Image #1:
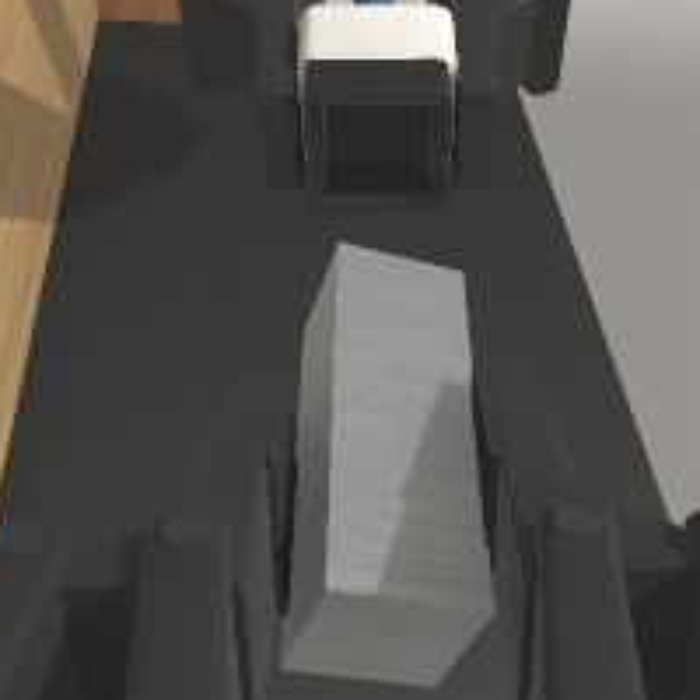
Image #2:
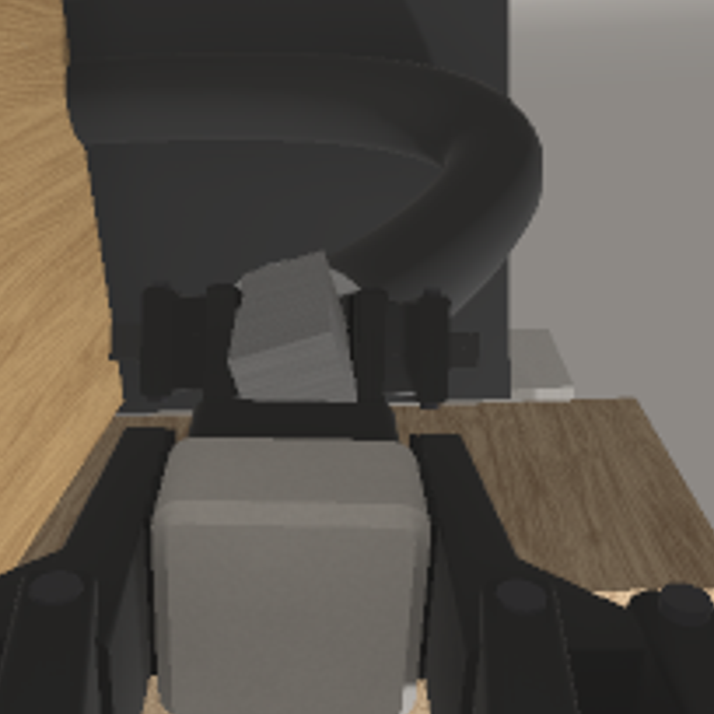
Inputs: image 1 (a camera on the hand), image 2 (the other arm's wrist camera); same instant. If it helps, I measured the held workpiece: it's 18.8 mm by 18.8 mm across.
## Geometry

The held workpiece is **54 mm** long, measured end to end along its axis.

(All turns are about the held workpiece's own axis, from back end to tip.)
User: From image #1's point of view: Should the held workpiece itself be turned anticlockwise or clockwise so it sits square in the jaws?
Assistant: Anticlockwise

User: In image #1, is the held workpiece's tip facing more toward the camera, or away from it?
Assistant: Away
